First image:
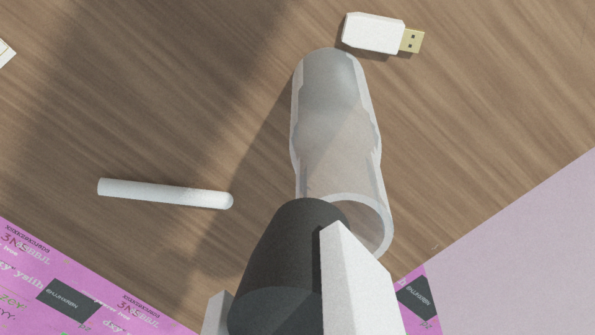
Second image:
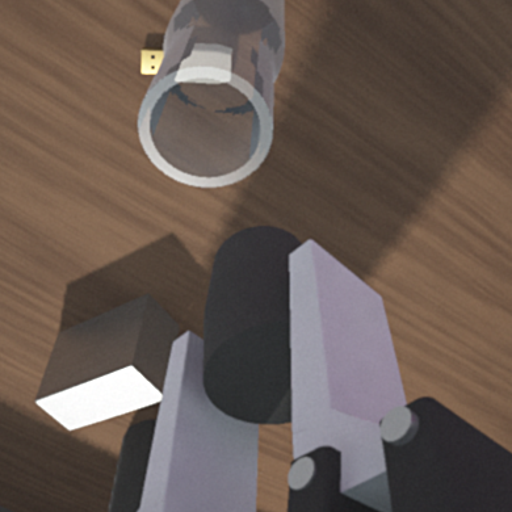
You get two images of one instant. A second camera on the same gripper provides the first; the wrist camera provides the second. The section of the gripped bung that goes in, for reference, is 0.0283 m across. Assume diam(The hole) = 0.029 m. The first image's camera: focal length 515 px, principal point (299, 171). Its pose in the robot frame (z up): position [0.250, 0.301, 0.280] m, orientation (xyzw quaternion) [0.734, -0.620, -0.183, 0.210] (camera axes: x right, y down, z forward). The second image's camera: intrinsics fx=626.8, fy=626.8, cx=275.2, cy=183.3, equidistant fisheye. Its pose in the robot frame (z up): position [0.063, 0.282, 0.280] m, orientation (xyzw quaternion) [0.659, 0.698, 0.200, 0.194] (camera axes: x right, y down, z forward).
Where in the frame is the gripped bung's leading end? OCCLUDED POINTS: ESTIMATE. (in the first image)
(310, 229)
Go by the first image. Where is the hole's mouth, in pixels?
(344, 233)
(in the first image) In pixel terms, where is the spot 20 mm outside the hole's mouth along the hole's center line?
(348, 272)
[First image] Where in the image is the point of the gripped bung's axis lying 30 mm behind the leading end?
(295, 310)
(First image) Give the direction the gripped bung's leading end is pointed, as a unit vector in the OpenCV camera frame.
[0.14, -0.55, 0.82]
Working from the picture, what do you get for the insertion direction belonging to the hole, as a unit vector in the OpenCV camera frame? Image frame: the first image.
[0.01, -0.53, 0.84]
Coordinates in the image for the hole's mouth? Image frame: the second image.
(204, 129)
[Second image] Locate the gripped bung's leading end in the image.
(260, 264)
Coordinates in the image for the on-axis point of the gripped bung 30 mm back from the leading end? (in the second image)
(276, 353)
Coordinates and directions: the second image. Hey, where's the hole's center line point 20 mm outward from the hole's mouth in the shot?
(195, 169)
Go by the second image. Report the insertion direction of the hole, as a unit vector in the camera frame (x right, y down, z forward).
[0.01, -0.53, 0.84]
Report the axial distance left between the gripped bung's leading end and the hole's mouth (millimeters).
27.2 mm
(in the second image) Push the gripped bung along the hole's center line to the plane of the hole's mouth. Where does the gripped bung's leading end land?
(263, 201)
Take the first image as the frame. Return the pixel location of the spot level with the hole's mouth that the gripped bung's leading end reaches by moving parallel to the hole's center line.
(310, 177)
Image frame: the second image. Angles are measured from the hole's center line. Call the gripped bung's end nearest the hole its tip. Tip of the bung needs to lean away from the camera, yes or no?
No
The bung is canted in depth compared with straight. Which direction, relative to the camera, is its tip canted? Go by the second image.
Away from the camera
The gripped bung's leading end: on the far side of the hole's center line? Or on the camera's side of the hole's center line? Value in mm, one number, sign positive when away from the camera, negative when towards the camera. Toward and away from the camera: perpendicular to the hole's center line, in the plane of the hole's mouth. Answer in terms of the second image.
19.8
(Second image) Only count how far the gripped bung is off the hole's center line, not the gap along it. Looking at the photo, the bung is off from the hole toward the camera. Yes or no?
No
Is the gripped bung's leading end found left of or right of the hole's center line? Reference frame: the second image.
right
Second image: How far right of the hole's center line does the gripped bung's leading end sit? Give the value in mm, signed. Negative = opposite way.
17.8
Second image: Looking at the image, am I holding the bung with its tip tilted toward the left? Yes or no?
Yes
